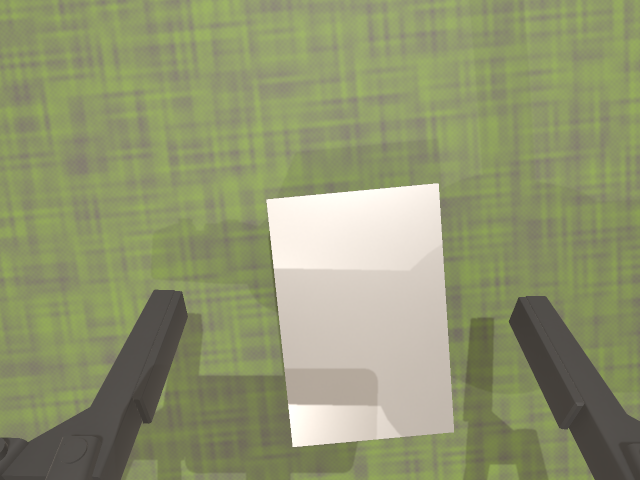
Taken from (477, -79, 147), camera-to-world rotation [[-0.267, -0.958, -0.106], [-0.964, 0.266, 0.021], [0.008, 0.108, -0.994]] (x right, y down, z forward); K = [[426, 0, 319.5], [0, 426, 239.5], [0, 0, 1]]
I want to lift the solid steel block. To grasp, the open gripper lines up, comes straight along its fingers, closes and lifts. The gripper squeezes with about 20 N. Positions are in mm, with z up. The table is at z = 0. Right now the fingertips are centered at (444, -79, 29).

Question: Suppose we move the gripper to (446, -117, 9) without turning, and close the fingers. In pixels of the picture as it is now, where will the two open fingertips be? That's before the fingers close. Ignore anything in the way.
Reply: (313, 250) and (596, 255)

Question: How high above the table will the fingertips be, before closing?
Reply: 9 mm

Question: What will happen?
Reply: A finger hits the solid steel block on the way in.

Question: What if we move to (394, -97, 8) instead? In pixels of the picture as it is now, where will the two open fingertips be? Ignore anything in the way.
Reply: (296, 409) and (565, 413)

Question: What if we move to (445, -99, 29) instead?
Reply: (252, 281) and (580, 287)
